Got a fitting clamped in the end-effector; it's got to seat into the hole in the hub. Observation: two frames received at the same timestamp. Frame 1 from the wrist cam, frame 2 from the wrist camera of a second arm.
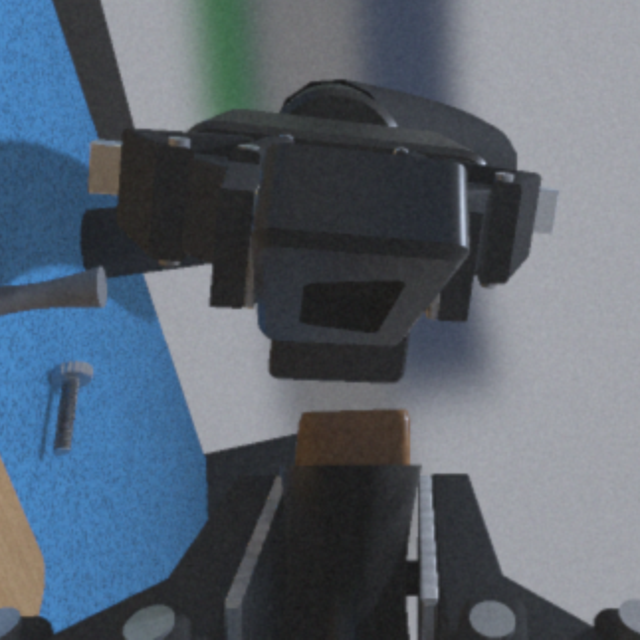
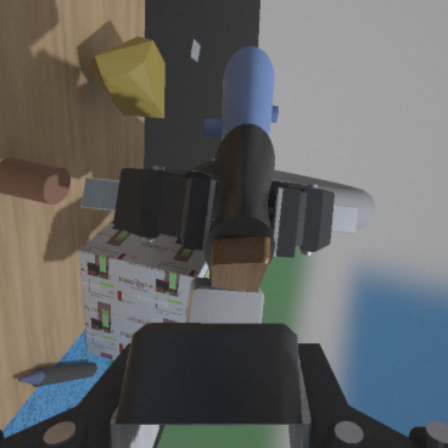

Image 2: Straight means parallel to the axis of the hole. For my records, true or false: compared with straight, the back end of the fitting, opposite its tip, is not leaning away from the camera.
True
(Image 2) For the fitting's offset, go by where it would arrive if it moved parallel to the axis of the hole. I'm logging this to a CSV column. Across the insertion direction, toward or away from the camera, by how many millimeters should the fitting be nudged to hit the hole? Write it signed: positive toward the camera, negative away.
4
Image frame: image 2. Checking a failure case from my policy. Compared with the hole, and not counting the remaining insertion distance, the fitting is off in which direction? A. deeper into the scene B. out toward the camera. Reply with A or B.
A
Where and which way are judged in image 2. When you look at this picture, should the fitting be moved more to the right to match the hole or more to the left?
left
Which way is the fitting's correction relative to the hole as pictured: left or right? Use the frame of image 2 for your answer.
Left
